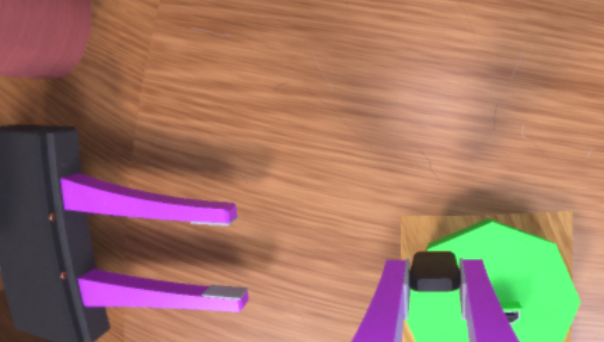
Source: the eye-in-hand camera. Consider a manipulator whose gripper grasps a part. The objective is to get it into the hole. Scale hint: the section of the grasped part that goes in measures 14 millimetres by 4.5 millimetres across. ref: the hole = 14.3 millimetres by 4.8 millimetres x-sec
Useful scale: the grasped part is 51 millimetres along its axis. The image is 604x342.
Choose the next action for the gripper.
Move the part 30.2 mm right and 30.9 mm down in the image. Then slide it straight in.
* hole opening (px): [502, 317]
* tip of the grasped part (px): [434, 256]
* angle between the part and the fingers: 12 deg
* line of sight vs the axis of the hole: 18 deg
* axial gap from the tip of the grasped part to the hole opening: 7.6 mm
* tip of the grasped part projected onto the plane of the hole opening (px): [434, 253]
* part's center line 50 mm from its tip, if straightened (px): [432, 280]
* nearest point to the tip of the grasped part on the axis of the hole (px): [504, 322]
